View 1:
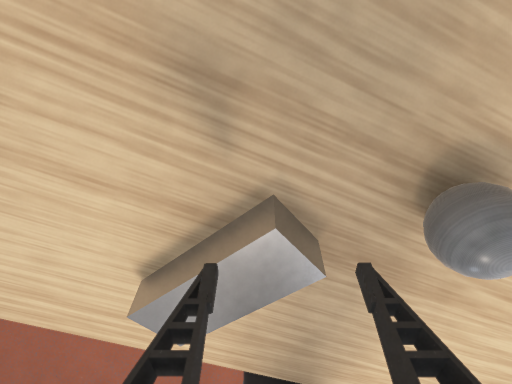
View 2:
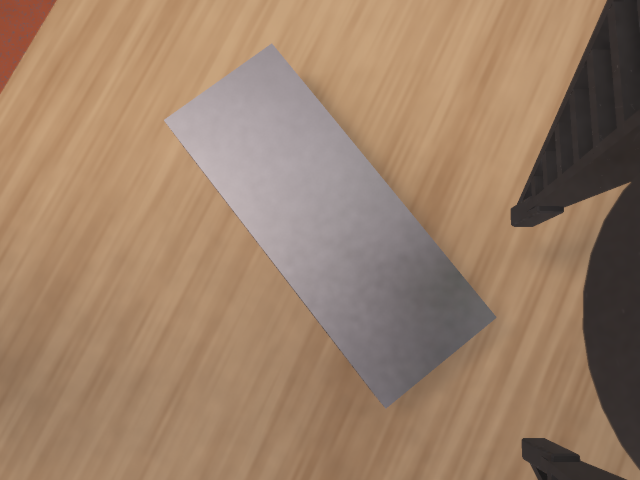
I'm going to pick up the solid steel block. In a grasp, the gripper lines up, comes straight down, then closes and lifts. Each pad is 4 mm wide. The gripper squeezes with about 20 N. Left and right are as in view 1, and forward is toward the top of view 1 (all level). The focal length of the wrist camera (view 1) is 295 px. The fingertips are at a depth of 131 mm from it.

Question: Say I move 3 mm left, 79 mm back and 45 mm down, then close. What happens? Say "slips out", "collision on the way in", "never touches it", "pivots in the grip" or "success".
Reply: collision on the way in
